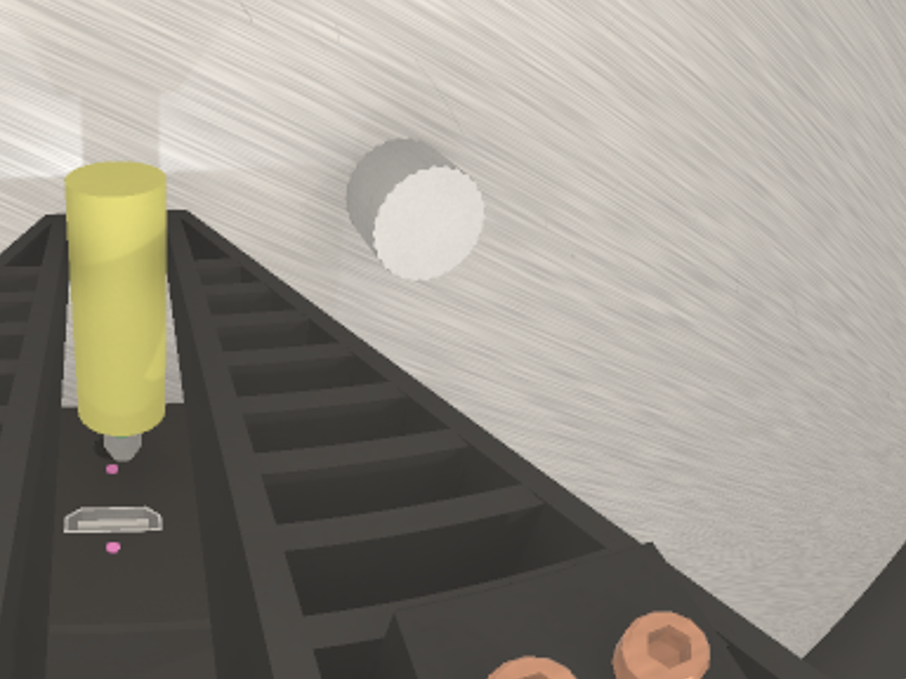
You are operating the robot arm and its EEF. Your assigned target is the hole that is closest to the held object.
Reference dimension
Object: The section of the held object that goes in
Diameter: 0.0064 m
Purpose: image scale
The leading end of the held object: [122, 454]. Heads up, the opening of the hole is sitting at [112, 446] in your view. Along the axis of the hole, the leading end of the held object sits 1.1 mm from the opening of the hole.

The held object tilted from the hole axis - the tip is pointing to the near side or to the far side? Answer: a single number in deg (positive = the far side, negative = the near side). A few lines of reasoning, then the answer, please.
If it were straight, the held object would be seen about 48° from end-on
It's seen about 48° from end-on
Its rear end leans 48 - 48 = 0°
So: 0
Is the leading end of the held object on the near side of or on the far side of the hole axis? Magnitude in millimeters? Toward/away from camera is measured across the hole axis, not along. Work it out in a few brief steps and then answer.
Tip at [122, 454], hole at [112, 446]
Gap along the axis ≈ 1.1 mm
Pushed straight in, it lands at [123, 458]
Its miss has a component of 12.5 px to the near side
Scale that way ≈ 3.67 px/mm
Offset = 12.5 / 3.67 = 3.4 mm
So: 3.4 mm to the near side
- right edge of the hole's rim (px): [130, 445]
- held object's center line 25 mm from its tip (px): [119, 335]
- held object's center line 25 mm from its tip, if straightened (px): [118, 335]
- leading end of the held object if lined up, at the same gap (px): [111, 442]
